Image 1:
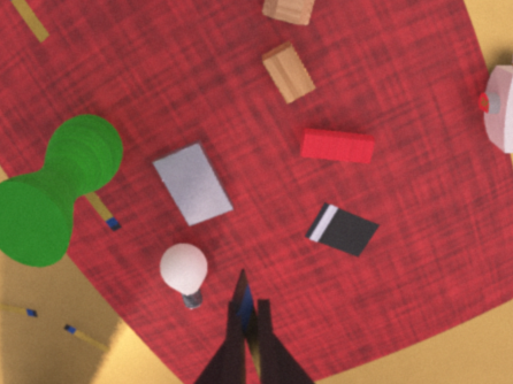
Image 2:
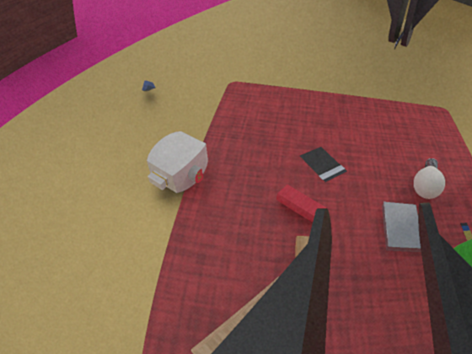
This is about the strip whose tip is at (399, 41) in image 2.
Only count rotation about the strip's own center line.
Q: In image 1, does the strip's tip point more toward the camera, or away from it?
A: toward
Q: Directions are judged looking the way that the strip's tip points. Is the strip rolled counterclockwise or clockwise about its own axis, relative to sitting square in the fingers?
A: counterclockwise
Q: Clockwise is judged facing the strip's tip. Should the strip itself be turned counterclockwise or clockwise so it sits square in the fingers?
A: counterclockwise
